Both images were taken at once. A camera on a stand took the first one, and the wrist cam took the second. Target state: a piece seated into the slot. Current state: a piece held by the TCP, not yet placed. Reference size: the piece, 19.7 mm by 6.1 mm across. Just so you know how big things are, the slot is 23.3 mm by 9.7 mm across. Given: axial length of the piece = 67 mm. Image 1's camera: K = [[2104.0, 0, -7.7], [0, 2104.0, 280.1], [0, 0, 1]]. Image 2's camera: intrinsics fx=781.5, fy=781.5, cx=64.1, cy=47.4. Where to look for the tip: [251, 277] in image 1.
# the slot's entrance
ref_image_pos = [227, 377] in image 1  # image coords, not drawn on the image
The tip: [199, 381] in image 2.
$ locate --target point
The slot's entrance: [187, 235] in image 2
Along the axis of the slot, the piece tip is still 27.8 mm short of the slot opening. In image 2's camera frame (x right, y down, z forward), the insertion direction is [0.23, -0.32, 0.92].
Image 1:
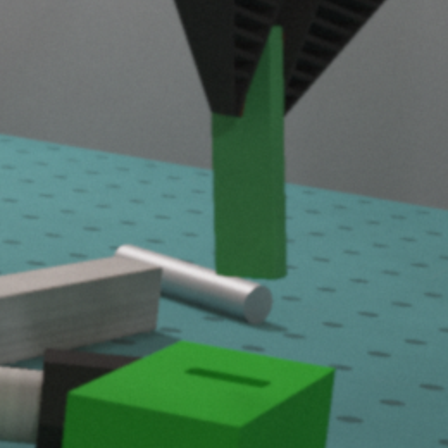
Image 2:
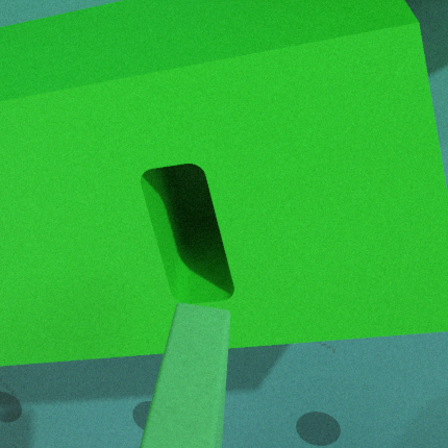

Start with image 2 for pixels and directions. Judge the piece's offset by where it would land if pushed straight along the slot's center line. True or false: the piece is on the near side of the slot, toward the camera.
False

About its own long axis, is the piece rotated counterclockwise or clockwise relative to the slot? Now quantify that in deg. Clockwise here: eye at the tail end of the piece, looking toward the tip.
clockwise, 15 deg

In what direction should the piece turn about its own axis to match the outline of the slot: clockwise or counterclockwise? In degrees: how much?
counterclockwise, 15 deg

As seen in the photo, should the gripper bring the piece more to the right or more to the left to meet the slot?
It should bring it more to the left.

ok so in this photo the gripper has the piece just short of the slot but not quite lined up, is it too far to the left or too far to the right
too far to the right

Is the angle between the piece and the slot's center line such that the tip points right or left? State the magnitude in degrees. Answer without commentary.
right, 3 deg

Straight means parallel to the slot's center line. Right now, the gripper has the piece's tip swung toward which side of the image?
Right

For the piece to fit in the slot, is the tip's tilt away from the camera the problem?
Yes

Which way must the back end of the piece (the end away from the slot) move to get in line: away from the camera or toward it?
Away from the camera

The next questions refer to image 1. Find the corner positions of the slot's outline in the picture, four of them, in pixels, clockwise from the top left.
[181, 372], [193, 366], [273, 382], [262, 388]

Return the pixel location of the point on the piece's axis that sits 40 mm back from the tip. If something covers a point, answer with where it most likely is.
[247, 129]

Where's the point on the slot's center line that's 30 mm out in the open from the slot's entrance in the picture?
[239, 269]

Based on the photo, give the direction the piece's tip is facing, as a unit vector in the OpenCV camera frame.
[0.04, 0.99, 0.12]

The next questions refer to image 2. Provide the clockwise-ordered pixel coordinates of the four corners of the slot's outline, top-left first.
[136, 170], [202, 161], [237, 299], [174, 305]

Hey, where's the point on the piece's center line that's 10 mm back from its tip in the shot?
[189, 438]

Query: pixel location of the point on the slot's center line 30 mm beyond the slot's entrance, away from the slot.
[165, 379]

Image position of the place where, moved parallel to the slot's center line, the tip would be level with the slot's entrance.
[212, 247]

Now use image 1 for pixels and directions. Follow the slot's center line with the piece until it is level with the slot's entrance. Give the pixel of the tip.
[239, 377]

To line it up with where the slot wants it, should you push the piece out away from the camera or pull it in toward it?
Pull in
